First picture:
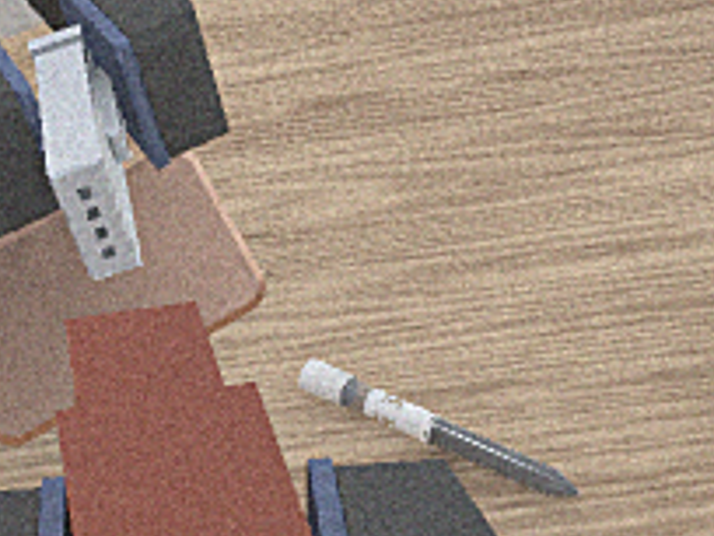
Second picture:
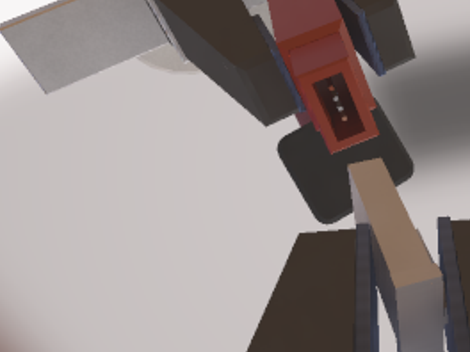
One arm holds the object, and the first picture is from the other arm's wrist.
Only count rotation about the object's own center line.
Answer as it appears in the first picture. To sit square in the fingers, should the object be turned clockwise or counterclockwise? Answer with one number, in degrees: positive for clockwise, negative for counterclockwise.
0
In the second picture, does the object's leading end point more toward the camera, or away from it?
Away
